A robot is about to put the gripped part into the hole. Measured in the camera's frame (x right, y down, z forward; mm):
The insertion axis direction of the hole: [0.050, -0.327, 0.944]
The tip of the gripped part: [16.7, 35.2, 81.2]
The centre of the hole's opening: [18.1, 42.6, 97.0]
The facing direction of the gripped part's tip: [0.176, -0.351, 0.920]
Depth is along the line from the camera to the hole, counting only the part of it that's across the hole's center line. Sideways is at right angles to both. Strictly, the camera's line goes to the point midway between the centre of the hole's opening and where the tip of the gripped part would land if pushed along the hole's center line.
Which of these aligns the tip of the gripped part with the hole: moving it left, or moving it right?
Left

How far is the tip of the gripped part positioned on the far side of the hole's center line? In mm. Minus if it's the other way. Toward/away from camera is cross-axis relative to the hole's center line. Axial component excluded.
-12.0

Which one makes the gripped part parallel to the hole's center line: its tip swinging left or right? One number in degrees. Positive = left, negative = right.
8
